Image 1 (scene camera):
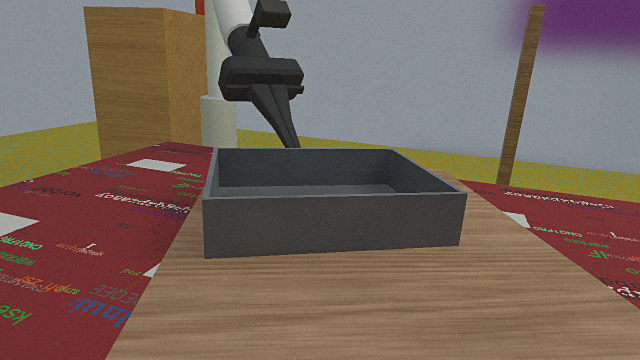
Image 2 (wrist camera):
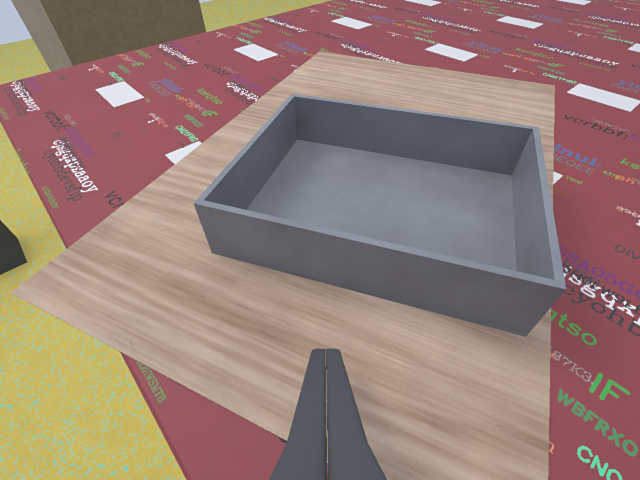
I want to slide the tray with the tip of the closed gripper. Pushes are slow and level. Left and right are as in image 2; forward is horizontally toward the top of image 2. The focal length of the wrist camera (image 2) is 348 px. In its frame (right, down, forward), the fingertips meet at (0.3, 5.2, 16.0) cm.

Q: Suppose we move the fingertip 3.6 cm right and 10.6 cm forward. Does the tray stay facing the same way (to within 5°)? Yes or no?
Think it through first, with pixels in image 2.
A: The push goes from (325, 352) to (377, 201).
In image 2, it goes mostly up.
The center of mass is at (380, 196).
The push's line passes through the center of mass.
Pushing up, through the center of mass, slides it with almost no turn.
Answer: Yes
